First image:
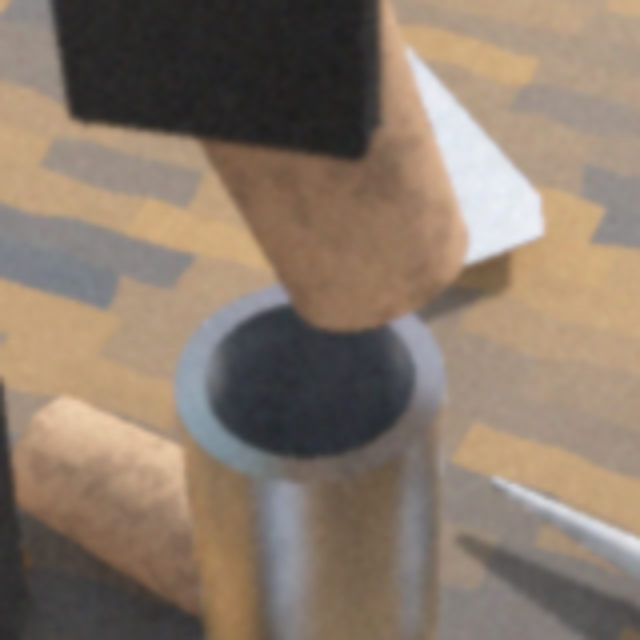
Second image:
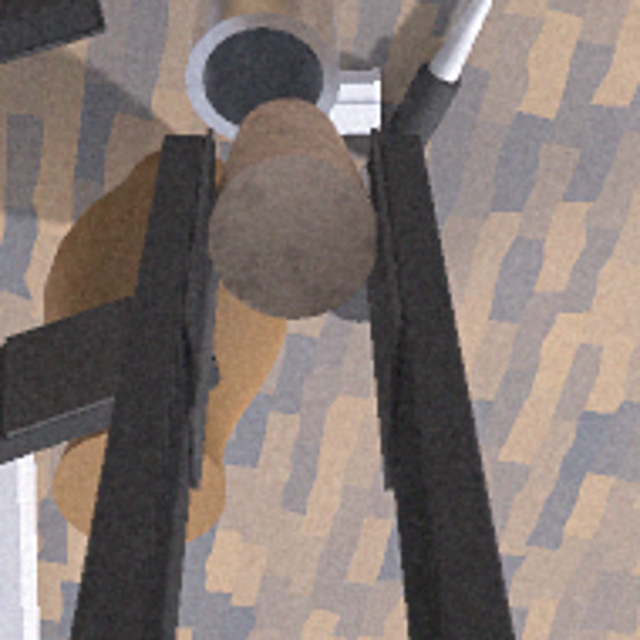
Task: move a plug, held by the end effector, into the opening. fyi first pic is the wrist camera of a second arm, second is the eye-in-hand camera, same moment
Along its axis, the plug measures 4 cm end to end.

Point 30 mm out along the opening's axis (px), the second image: (257, 192)
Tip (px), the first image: (379, 263)
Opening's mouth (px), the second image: (263, 80)
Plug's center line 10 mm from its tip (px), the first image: (340, 179)

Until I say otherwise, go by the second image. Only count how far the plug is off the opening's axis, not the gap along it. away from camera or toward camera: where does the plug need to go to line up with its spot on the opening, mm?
toward camera, 5.7 mm

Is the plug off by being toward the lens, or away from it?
Away from the lens, 5.7 mm.
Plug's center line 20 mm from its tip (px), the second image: (290, 189)
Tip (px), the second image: (287, 152)
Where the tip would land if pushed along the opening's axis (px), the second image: (288, 110)
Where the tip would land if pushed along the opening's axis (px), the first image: (380, 354)
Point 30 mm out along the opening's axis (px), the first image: (298, 132)

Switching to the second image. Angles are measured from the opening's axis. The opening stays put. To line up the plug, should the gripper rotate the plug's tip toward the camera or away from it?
Rotate the tip 20° toward the camera.

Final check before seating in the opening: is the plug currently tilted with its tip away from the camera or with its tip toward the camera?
It is tilted with its tip 20° away from the camera.
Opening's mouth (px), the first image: (310, 376)
